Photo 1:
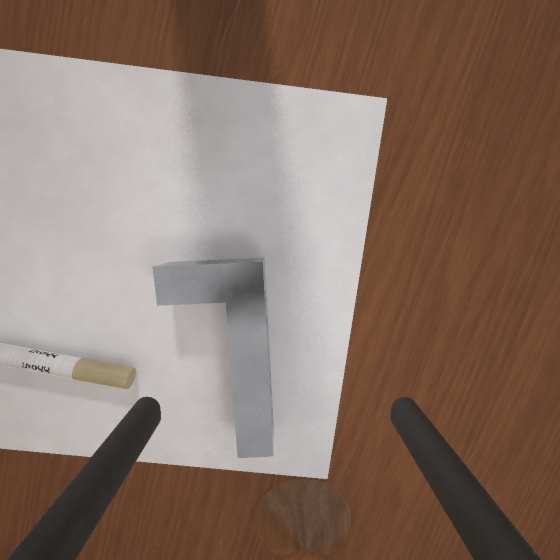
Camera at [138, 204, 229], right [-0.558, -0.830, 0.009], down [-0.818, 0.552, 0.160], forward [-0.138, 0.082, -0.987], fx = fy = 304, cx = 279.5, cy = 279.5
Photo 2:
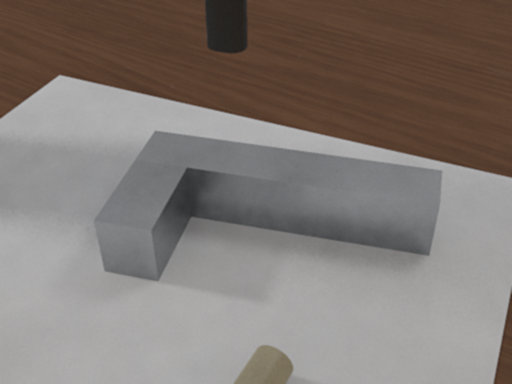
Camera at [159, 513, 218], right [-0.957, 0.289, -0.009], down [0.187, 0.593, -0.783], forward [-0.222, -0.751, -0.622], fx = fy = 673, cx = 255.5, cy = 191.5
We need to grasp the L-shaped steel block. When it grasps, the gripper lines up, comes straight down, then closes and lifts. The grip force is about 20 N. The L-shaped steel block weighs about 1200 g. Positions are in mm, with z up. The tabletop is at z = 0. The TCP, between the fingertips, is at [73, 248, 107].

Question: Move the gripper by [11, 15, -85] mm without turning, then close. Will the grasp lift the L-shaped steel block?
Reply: Yes
